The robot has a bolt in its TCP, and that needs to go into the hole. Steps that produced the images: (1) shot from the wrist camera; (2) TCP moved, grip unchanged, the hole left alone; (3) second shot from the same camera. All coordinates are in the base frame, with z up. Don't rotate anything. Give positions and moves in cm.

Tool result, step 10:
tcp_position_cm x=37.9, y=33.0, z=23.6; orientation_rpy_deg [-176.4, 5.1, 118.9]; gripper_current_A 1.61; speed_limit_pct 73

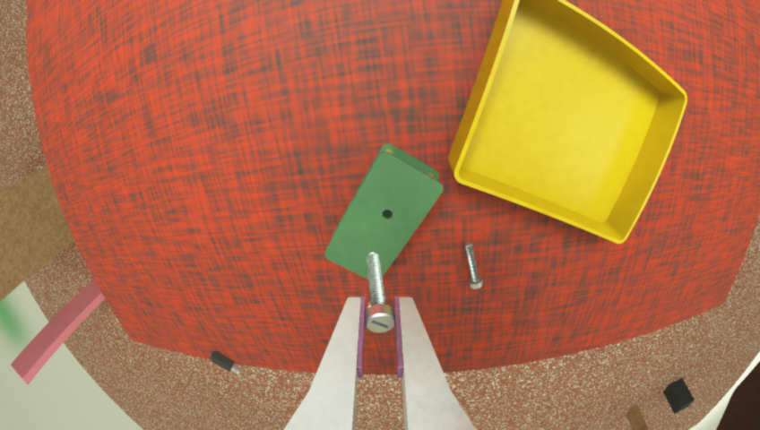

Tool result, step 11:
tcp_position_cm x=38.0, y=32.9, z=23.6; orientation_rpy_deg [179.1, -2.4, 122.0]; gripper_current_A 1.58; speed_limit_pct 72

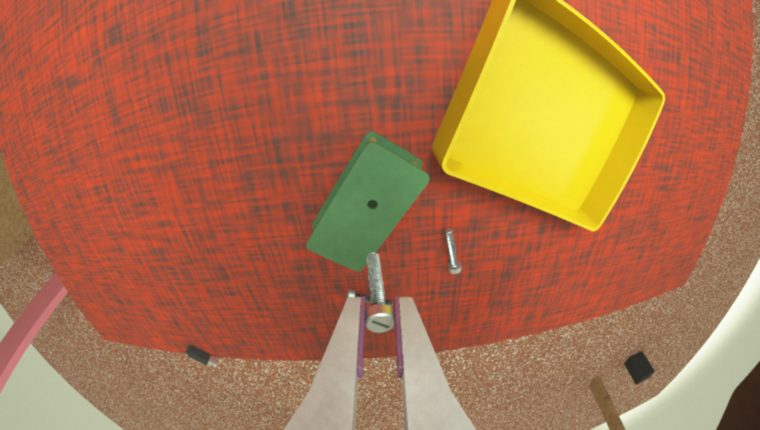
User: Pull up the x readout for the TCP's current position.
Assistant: 38.0
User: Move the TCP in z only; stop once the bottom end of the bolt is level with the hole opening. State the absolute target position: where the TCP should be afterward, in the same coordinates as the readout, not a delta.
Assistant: x=38.0, y=32.9, z=18.4
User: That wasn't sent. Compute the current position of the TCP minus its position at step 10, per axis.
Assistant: x=0.1, y=-0.1, z=0.0
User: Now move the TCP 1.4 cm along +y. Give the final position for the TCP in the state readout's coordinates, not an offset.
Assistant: x=38.0, y=34.3, z=23.6
